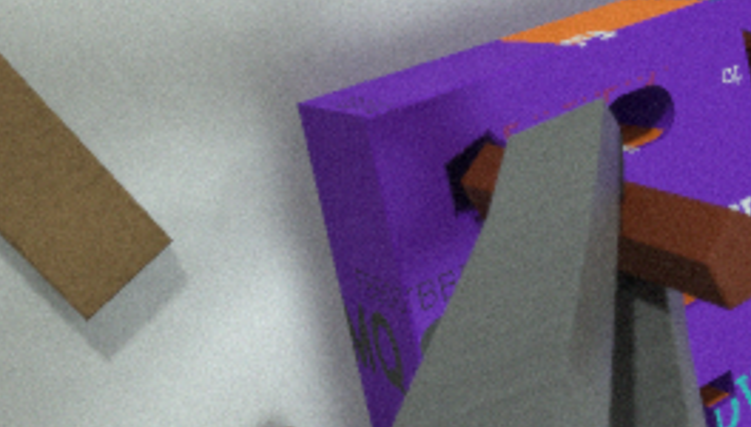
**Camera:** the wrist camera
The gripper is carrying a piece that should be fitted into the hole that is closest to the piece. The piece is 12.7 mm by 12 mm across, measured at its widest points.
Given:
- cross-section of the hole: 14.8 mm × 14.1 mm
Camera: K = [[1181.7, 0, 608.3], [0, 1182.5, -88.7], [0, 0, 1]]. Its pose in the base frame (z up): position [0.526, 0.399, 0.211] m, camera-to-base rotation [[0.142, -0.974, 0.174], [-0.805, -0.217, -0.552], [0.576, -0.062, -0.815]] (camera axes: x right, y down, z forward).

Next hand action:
Roll the piece 19 degrees clockwise, as seen from its tail end. Then slide it straight in.

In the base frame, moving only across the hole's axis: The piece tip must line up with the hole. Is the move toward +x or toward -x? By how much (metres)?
0.000 m

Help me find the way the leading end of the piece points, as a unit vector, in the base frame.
[0.03, 0.02, -1.00]

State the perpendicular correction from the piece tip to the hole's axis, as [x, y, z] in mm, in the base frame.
[-0.2, 0.6, 0.0]

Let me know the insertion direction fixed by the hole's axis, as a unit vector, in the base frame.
[0.00, 0.00, -1.00]

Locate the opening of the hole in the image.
(485, 179)

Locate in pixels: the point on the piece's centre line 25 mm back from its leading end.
(575, 205)

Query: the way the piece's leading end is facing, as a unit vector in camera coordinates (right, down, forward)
[-0.58, 0.03, 0.81]

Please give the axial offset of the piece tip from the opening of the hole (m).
0.002

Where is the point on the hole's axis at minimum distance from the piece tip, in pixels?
(490, 181)

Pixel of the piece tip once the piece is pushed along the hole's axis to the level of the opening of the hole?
(488, 178)
